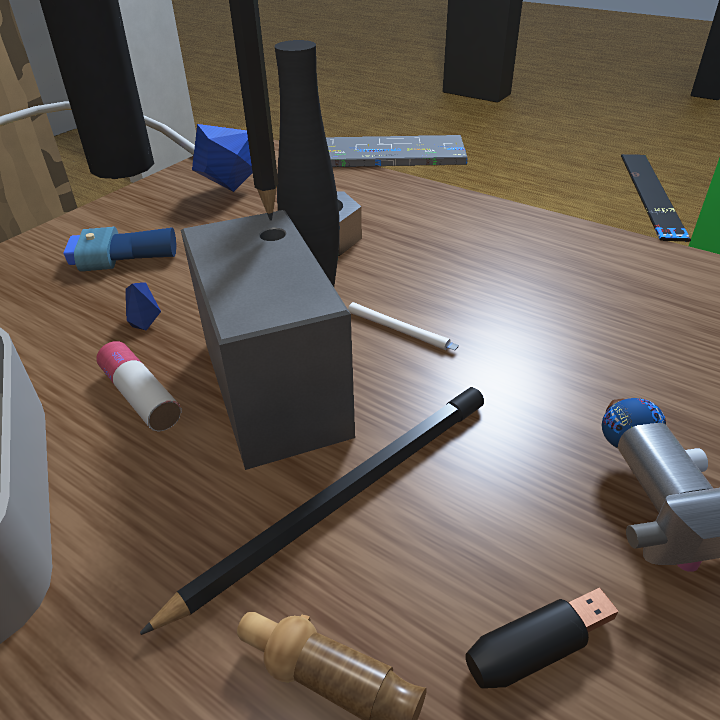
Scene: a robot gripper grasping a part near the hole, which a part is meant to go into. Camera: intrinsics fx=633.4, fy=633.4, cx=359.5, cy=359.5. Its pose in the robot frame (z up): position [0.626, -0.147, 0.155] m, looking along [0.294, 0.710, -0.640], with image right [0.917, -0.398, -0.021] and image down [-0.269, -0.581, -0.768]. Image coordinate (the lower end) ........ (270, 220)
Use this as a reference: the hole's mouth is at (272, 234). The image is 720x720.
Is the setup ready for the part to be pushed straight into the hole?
Yes. It's lined up and straight, so guide it straight in.

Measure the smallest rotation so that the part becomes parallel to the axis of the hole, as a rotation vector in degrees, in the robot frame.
[0, 0, 0]

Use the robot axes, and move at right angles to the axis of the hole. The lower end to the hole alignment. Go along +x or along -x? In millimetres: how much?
0.0 mm

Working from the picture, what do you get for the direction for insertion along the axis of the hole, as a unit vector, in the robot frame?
[0.00, 0.00, -1.00]
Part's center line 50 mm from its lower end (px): (253, 84)
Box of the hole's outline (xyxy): [259, 228, 285, 240]
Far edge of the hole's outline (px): (271, 228)
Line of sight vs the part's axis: 63°
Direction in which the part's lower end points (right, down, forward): [0.02, 0.77, 0.64]
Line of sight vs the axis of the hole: 62°
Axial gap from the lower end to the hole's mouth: 6.1 mm
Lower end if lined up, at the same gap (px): (270, 220)
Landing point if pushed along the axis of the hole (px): (272, 234)
